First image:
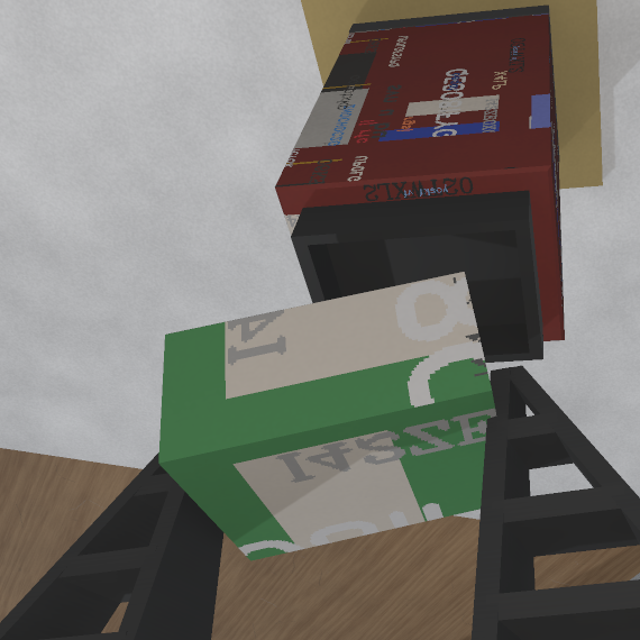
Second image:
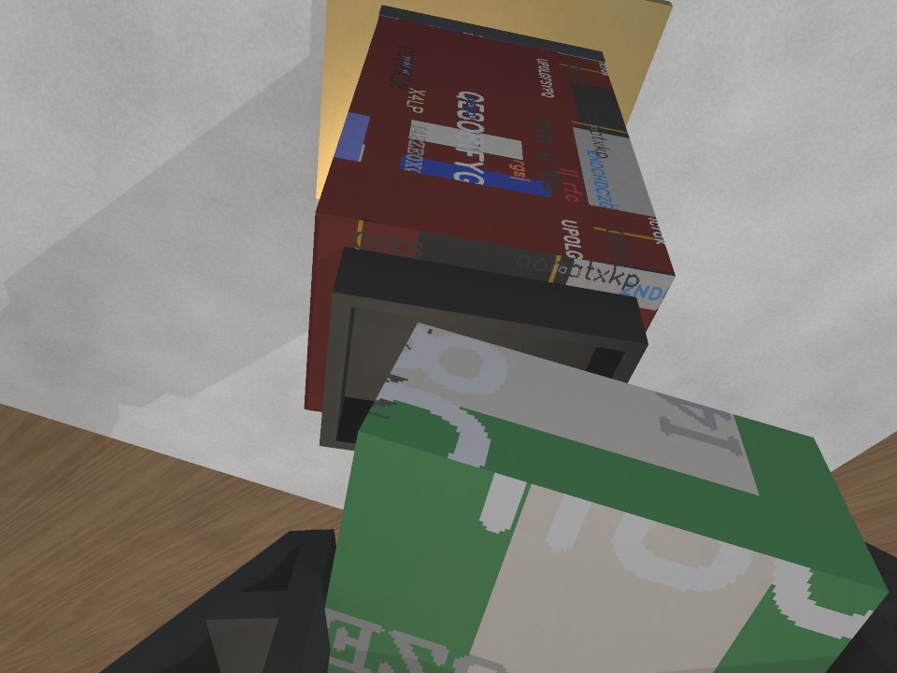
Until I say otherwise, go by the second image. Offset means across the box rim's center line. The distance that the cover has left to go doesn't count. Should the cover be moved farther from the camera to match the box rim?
No

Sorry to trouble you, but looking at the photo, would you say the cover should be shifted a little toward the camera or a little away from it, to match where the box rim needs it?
toward

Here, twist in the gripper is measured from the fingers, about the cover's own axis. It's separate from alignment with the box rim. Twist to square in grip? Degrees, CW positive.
-14°

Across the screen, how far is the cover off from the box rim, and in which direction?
11.0 mm to the right

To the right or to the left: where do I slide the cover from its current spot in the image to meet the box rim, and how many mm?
To the left, 11.0 mm

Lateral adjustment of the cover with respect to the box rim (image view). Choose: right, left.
Left

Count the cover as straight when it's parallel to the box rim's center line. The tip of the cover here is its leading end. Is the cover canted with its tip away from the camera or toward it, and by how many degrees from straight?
Tip away from the camera, 17°

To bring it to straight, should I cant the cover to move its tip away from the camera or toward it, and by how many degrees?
Tip toward the camera, 17°

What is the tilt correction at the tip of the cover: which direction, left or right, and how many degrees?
Left, 8°

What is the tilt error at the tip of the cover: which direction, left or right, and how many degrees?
Right, 8°

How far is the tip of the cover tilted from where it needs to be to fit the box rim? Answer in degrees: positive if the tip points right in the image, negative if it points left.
+8°
